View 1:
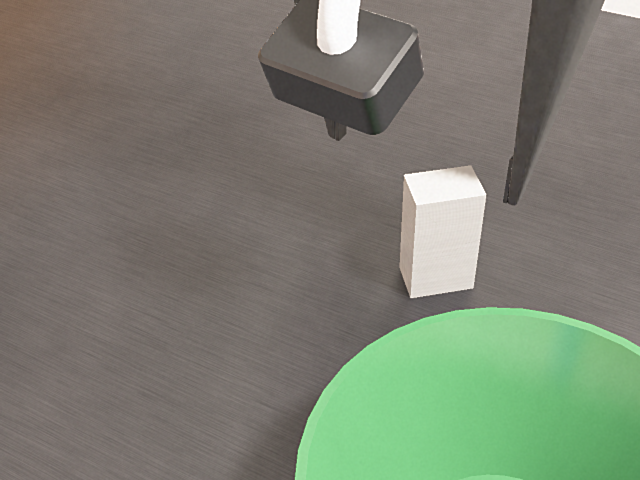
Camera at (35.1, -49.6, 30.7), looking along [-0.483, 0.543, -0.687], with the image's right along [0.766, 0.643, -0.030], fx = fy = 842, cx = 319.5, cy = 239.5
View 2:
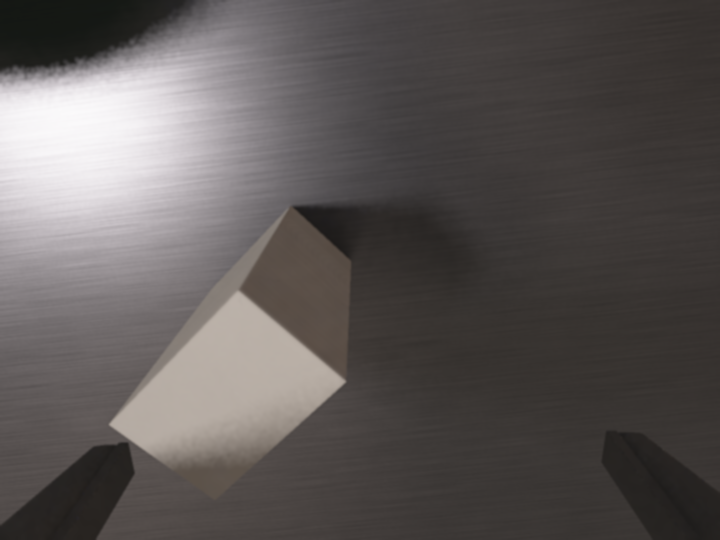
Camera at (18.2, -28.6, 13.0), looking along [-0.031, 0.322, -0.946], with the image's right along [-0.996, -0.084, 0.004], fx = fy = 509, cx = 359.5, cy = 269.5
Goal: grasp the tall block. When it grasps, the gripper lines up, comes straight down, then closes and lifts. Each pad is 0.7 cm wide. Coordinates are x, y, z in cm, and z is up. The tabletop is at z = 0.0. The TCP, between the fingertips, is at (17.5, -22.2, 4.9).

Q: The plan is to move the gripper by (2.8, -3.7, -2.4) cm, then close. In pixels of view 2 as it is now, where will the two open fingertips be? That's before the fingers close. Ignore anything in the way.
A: (37, 227) and (461, 216)

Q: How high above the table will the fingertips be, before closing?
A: 2.5 cm

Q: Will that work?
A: No.

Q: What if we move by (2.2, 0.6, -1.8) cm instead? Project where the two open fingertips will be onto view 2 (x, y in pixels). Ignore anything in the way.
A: (70, 419) and (467, 409)

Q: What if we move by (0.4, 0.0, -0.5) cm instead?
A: (122, 439) and (571, 428)
